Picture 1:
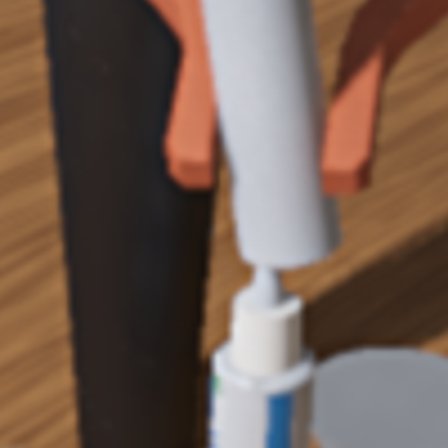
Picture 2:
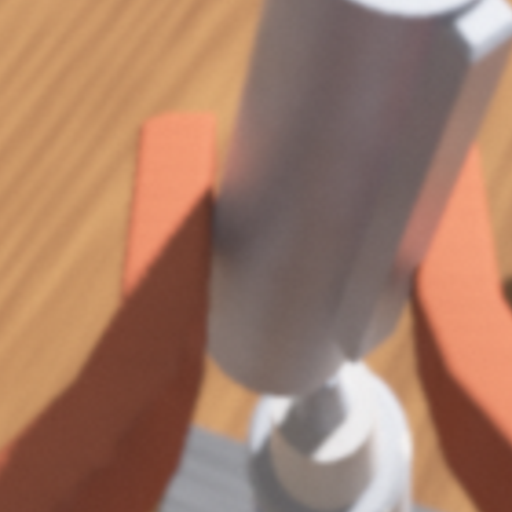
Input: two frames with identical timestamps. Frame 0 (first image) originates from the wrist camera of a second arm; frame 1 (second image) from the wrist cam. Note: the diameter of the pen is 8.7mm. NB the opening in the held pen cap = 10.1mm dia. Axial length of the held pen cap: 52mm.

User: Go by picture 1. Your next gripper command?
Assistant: Swing the held pen cap's rear end 10 degrees right and 3 degrees to the near side, pivoting on its leading end. Move the held pen cap 3 mm left and 3 mm to the far side. Then push it straight on.
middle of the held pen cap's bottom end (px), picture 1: (292, 246)
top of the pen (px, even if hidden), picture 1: (269, 262)
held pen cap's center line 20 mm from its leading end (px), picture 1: (270, 91)
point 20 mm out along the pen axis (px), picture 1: (275, 114)
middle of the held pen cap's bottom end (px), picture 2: (277, 306)
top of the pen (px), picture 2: (321, 369)
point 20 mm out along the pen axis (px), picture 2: (311, 238)
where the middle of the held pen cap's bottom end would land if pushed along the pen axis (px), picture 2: (280, 331)
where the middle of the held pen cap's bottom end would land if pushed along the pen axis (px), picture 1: (290, 275)

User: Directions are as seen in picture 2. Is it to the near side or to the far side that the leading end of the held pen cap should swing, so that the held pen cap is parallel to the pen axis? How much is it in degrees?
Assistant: 3 degrees to the near side

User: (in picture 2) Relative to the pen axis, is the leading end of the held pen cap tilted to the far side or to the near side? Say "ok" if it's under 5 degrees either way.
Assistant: ok

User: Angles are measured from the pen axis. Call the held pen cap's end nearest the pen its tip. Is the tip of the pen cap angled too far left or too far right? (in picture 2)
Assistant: Too far left
